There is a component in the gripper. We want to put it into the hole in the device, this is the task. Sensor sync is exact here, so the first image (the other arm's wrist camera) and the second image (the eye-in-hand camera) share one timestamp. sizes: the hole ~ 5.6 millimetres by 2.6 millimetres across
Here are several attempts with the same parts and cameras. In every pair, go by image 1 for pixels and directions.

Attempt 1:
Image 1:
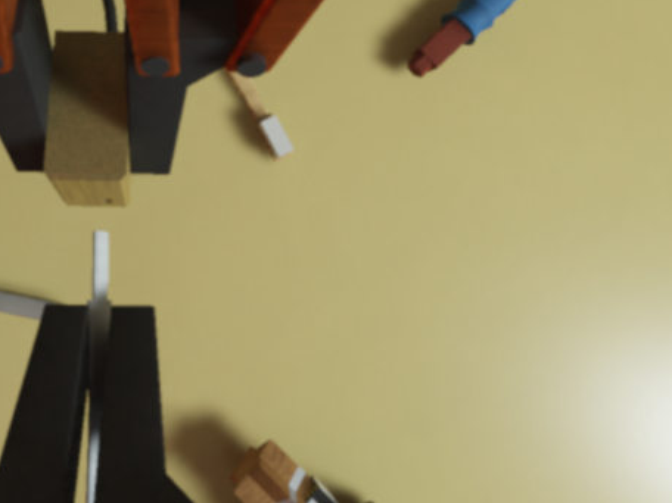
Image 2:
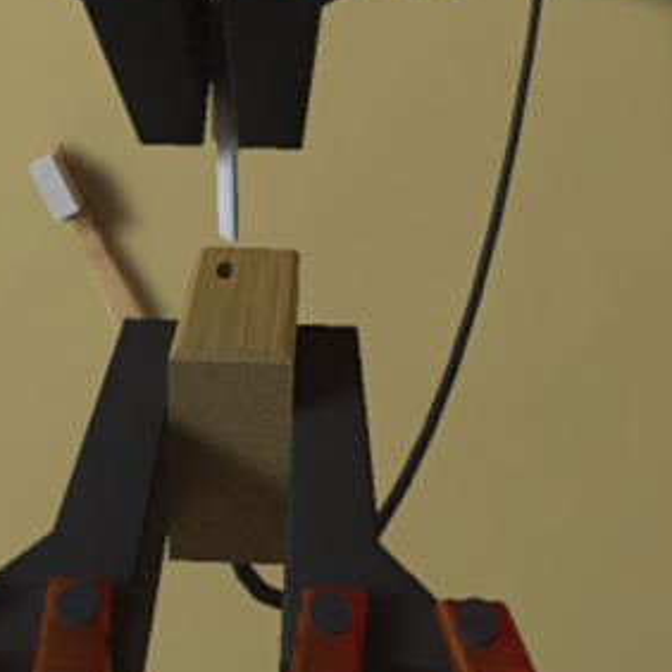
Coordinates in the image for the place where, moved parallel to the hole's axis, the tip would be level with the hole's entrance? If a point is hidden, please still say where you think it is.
(102, 197)

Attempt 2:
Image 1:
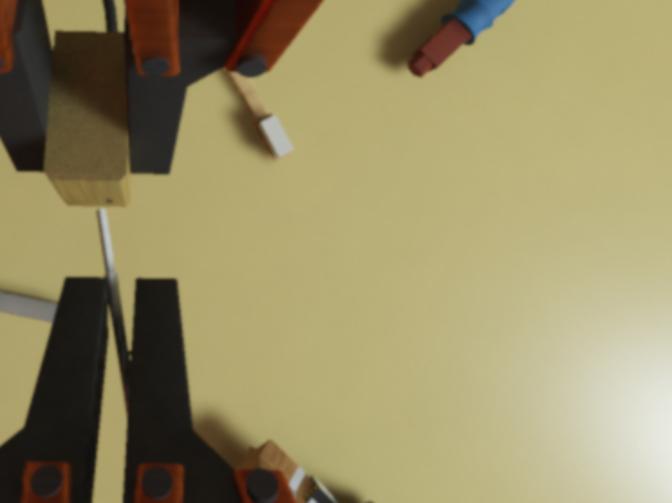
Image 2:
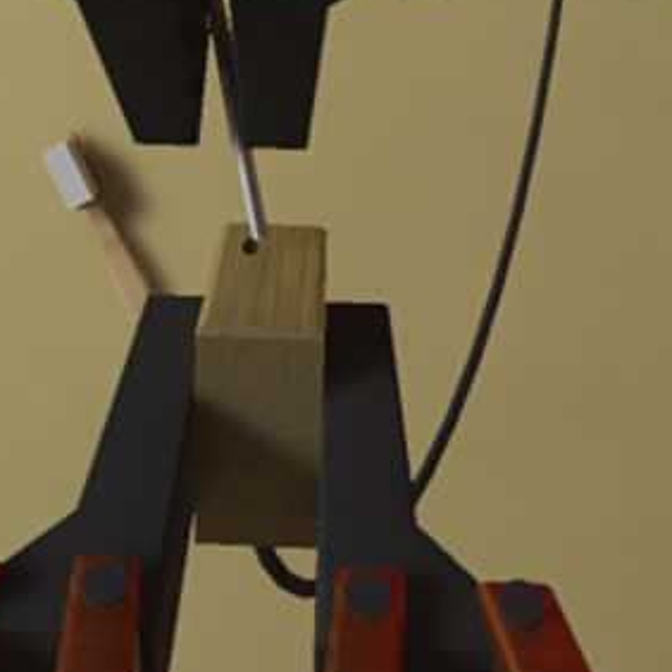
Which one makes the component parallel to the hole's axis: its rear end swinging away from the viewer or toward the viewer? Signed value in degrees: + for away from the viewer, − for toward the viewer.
1.1
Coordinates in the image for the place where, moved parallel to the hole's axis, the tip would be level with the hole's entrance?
(101, 200)

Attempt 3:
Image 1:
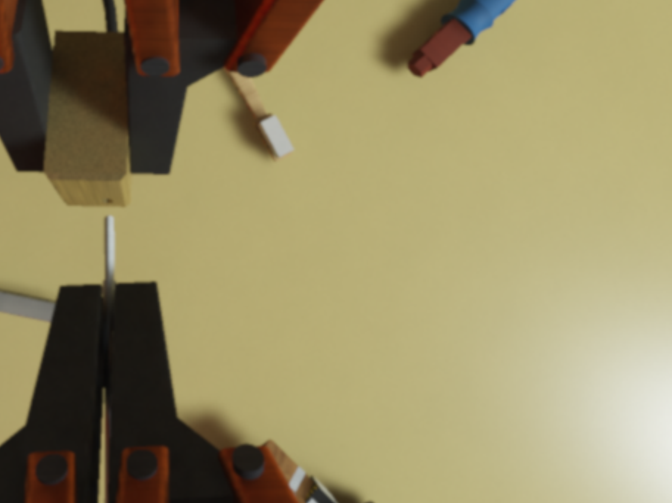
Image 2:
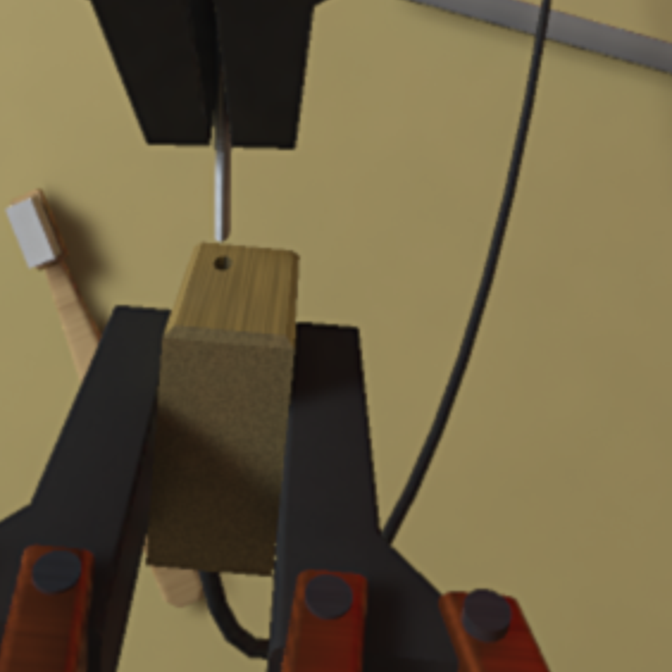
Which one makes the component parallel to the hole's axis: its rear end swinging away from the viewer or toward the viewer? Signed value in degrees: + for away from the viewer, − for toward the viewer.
6.0
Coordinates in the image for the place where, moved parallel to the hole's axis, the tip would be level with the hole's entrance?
(109, 202)

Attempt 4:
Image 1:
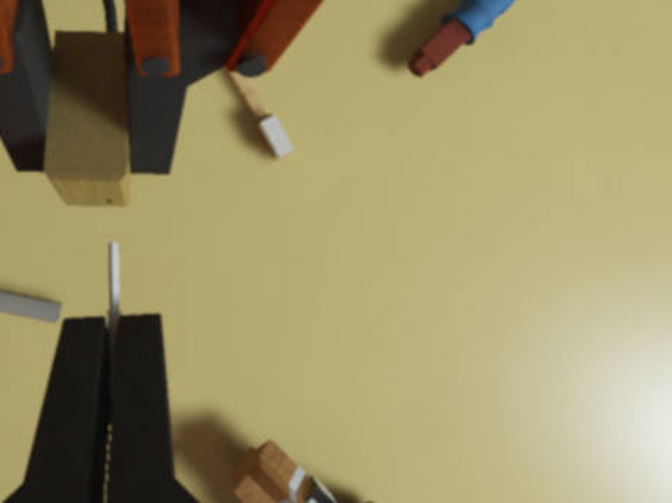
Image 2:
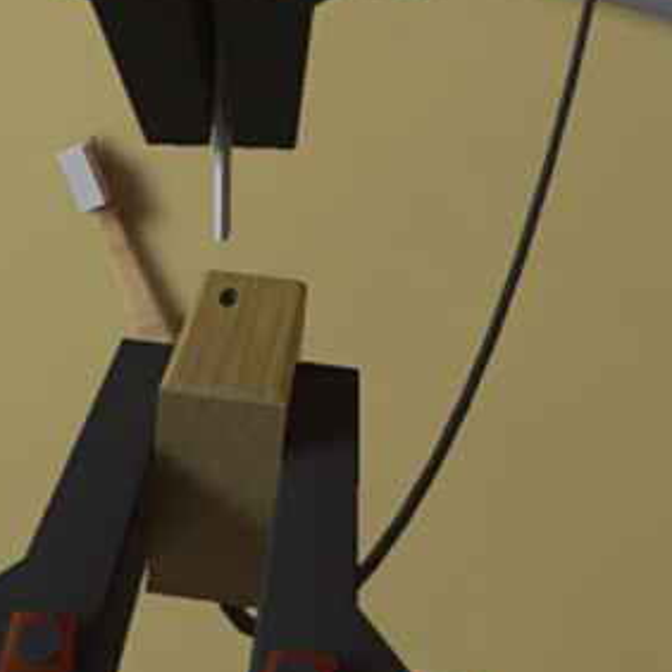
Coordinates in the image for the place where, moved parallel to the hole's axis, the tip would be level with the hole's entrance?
(114, 201)

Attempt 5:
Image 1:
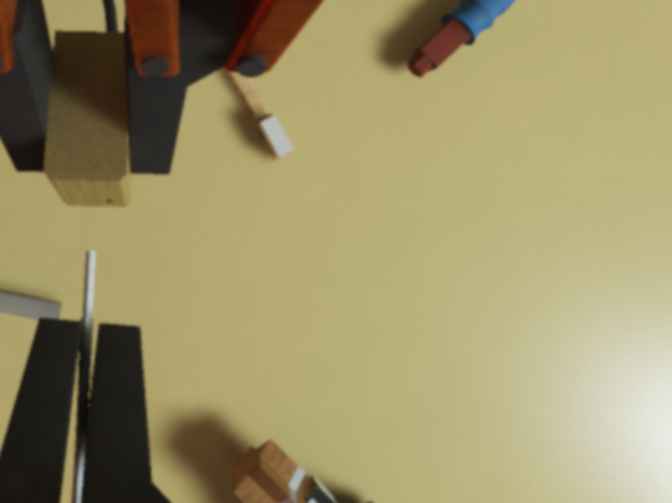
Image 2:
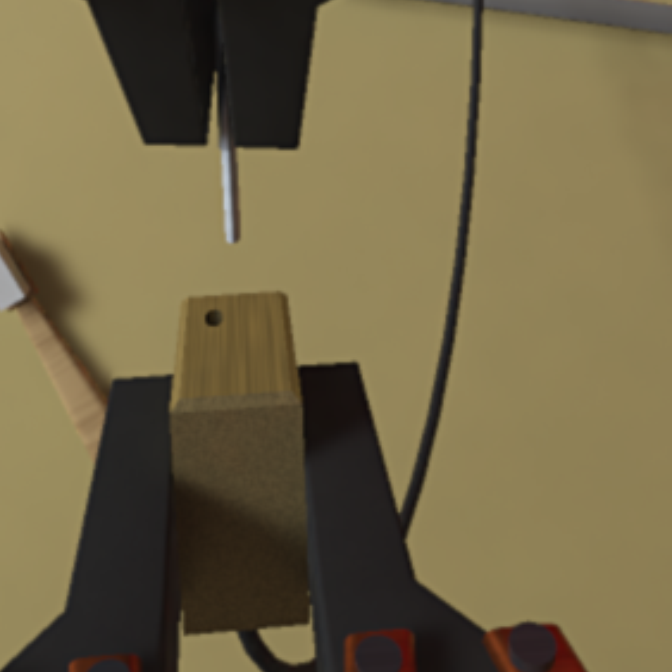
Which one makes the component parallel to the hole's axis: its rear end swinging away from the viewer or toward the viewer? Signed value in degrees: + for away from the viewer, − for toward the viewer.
1.5
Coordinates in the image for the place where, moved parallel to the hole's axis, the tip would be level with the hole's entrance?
(93, 202)

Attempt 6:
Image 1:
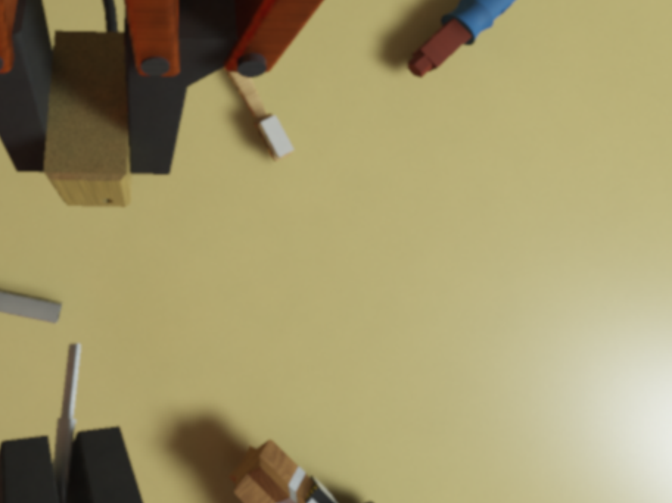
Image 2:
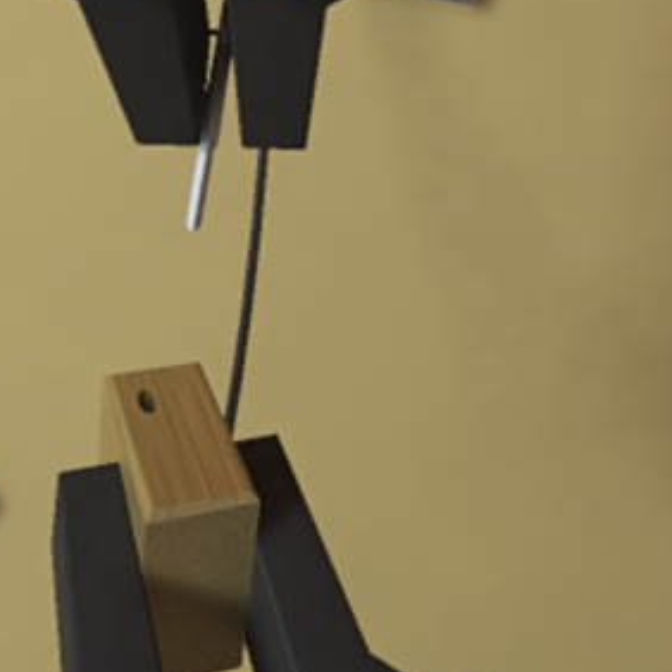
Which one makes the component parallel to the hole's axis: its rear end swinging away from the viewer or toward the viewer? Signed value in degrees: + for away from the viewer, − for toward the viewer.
6.2
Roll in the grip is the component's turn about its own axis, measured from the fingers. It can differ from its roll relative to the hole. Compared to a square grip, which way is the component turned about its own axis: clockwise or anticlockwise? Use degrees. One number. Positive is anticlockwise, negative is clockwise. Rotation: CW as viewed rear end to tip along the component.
-0.7
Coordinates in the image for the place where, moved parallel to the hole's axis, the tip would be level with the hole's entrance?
(82, 200)
